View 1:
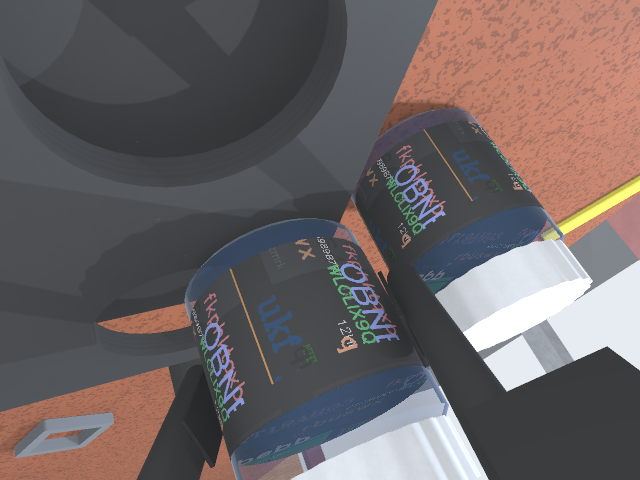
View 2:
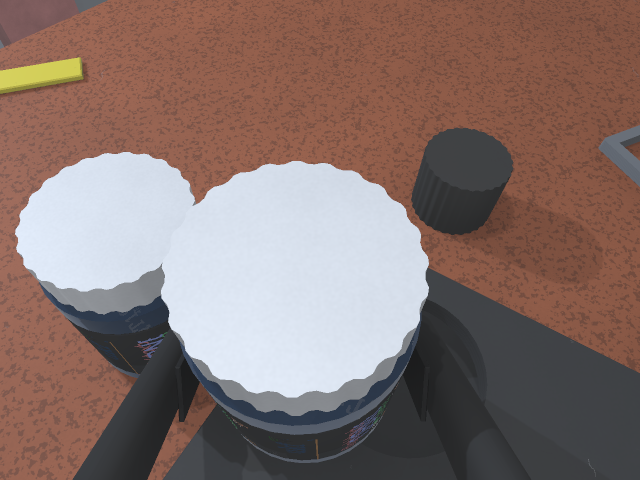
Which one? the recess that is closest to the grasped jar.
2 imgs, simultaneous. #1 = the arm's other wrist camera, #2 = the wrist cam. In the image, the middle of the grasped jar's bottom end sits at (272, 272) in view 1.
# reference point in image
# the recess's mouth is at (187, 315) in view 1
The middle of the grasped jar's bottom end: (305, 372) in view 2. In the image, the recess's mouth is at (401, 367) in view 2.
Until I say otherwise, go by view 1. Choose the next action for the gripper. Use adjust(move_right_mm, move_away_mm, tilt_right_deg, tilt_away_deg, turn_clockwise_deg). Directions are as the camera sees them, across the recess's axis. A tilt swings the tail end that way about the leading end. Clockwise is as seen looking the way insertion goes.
adjust(-24.8, 10.8, -1, 3, 0)
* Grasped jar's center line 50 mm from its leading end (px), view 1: (353, 464)
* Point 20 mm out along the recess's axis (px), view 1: (205, 384)
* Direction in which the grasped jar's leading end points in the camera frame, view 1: [-0.38, -0.78, 0.51]
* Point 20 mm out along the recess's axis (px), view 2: (414, 339)
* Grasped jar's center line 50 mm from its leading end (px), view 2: (297, 293)
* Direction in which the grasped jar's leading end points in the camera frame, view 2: [0.03, 0.52, 0.85]
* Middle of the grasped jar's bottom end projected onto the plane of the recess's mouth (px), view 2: (305, 373)
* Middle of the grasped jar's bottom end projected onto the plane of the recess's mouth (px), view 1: (270, 268)
